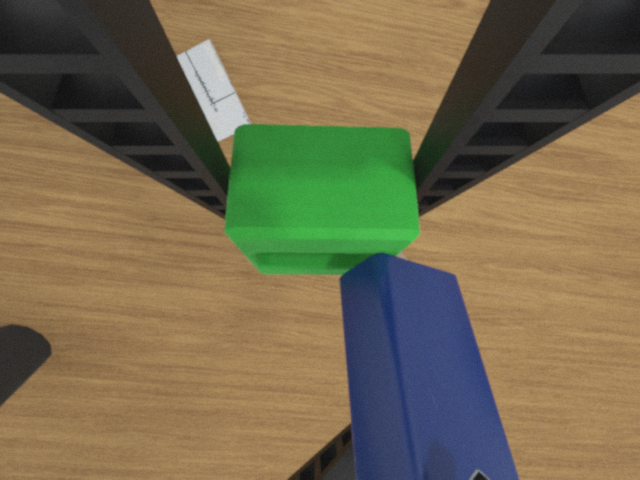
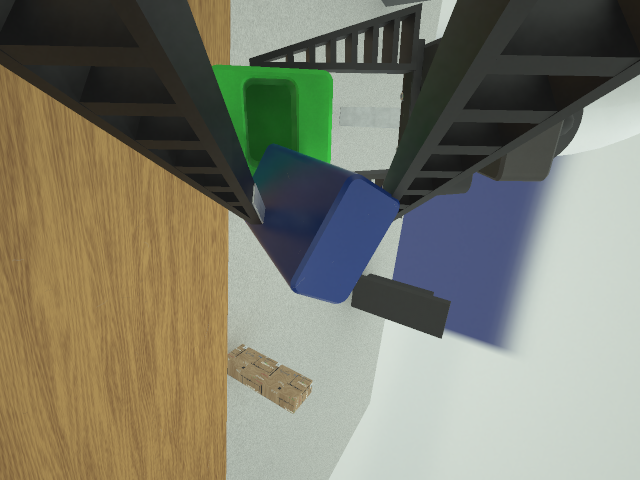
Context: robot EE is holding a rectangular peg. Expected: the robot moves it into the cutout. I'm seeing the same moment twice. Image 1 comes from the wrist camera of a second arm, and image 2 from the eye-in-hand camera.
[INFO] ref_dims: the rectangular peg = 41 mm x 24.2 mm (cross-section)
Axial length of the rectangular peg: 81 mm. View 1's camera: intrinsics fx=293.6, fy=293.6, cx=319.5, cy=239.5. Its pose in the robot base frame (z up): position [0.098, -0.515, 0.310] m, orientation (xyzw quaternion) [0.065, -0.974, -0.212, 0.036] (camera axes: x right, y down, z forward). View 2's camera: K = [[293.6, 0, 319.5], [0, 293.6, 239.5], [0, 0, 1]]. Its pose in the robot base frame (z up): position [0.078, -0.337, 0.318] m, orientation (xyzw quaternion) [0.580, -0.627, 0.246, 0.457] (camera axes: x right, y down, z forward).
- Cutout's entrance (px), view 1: (316,262)
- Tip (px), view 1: (397,275)
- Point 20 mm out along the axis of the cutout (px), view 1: (316,318)
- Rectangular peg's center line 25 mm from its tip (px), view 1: (411,344)
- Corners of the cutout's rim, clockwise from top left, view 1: (251,253), (382,254), (367,269), (263,268)
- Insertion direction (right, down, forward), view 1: [0.00, -0.96, 0.28]
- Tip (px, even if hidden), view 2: (271,186)
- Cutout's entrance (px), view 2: (271,125)
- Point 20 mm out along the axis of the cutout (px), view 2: (272,126)
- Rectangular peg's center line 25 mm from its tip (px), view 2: (287,199)
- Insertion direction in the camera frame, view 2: [-0.18, -0.37, 0.91]
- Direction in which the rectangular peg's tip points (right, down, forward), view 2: [-0.43, -0.38, 0.82]
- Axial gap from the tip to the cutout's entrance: 4.5 mm
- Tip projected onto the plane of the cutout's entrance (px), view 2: (271,185)
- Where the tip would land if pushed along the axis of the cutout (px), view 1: (396,263)
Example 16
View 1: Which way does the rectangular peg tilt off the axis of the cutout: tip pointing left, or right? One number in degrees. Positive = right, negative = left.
-4
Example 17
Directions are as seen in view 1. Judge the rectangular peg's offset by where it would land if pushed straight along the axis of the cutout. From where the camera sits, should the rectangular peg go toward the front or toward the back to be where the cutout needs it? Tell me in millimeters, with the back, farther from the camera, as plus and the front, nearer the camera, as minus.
-6.2 mm
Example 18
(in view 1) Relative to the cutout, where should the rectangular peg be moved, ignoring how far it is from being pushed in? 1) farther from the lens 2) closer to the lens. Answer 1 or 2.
2
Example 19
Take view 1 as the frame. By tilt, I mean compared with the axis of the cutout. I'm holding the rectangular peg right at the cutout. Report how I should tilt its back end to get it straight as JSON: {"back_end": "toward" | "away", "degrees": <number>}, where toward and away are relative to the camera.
{"back_end": "away", "degrees": 15}
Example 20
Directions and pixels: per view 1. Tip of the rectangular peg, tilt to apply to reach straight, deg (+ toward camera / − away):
15°
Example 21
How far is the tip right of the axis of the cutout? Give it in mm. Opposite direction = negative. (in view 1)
29.8
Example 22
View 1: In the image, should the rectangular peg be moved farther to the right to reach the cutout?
No
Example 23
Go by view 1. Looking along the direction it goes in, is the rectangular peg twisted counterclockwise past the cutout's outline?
No.
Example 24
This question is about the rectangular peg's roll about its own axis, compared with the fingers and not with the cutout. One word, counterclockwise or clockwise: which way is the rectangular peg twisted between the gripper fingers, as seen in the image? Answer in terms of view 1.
clockwise
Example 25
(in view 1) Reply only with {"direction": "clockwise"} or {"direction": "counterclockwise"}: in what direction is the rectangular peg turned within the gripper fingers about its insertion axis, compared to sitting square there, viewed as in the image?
{"direction": "clockwise"}
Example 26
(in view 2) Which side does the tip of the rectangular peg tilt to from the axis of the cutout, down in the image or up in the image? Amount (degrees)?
2° up
